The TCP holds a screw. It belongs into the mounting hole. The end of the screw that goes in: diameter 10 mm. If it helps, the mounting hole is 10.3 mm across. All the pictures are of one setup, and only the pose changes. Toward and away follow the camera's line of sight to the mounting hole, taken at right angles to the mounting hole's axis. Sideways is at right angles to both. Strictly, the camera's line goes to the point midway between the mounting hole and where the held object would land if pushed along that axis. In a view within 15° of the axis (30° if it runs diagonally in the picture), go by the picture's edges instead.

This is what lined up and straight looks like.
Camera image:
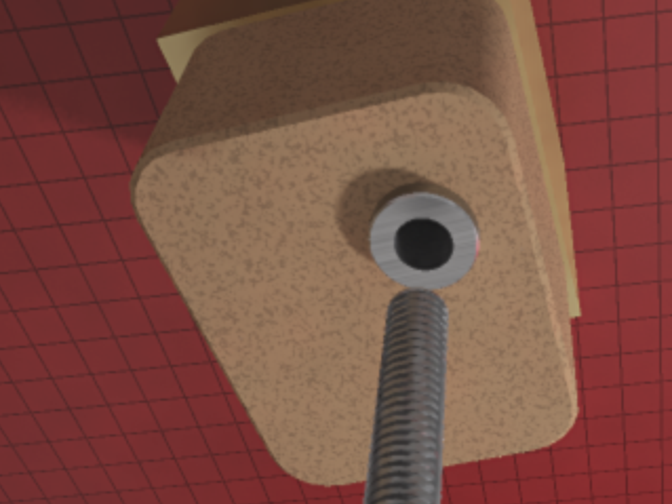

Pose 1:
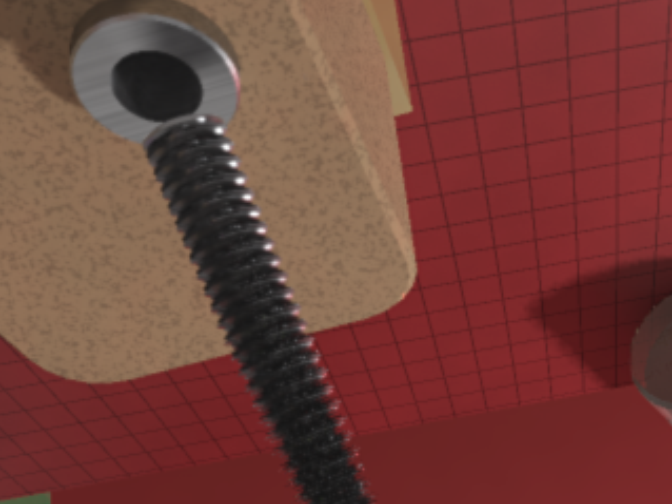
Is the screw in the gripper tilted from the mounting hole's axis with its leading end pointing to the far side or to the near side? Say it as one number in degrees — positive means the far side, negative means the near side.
-27
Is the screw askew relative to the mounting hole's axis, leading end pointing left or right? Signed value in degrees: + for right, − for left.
-22
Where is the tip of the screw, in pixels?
[182, 131]

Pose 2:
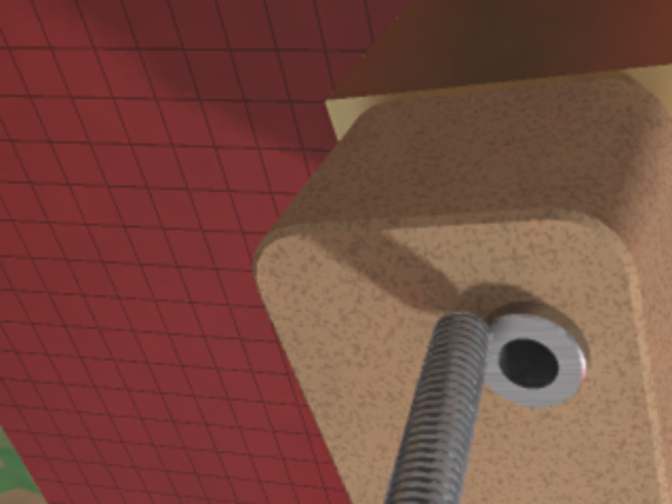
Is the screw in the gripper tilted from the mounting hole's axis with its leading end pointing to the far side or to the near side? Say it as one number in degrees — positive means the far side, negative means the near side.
+7
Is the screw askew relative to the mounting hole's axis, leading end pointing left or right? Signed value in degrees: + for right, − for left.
-7
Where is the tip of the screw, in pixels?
[462, 336]

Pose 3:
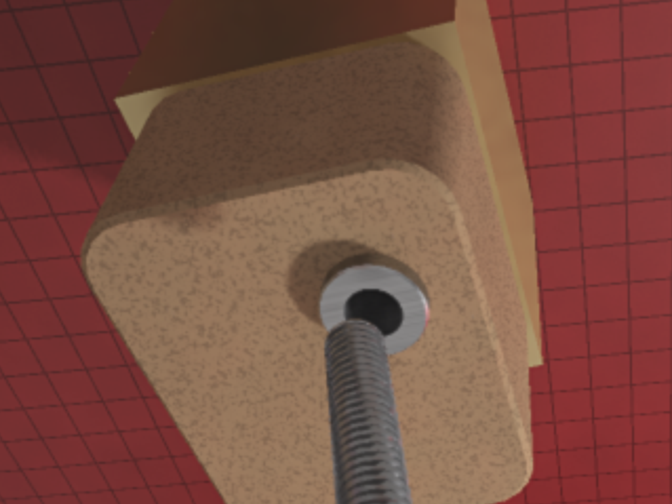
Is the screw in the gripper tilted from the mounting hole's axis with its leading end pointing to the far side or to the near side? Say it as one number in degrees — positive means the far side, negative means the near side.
+8
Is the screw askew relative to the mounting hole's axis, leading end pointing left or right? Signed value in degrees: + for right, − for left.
-8
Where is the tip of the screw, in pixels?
[354, 344]

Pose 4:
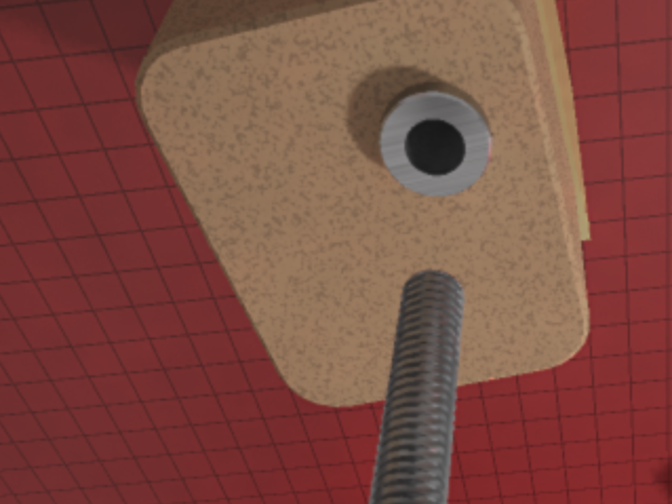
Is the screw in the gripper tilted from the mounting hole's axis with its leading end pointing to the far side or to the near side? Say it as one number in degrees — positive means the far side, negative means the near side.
-2
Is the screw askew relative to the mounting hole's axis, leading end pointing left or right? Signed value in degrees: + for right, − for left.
+2
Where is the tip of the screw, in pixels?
[433, 293]
